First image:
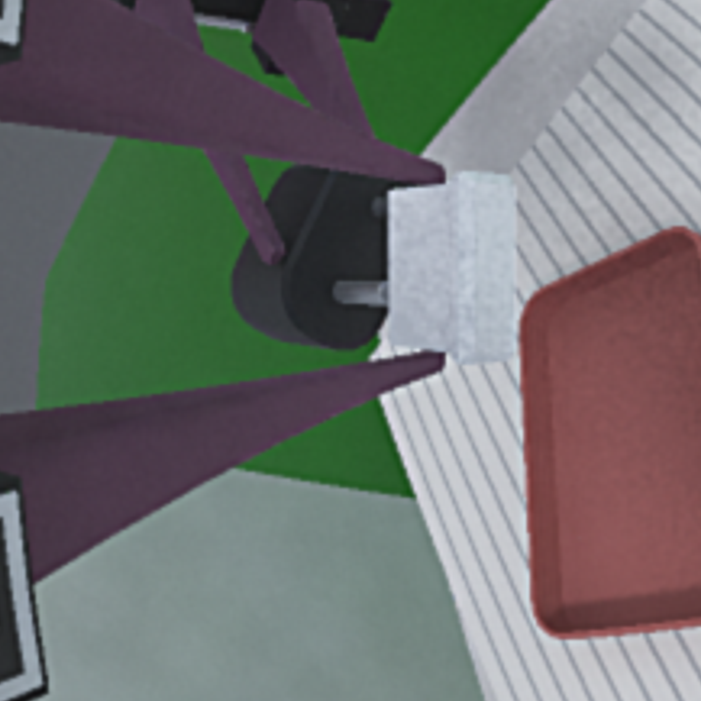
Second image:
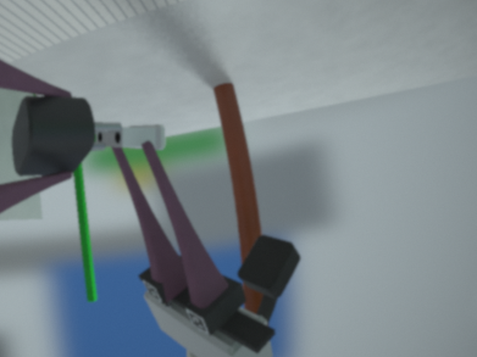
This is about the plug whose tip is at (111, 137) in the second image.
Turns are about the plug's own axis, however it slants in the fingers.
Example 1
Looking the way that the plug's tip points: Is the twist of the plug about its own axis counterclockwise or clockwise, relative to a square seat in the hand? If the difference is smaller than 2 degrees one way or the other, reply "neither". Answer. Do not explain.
Counterclockwise

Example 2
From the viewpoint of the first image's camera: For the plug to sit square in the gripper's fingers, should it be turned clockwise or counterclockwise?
Counterclockwise

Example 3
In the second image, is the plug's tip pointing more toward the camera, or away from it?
Away

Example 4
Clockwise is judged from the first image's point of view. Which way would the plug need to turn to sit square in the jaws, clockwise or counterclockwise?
Counterclockwise

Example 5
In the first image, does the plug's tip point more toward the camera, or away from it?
Toward
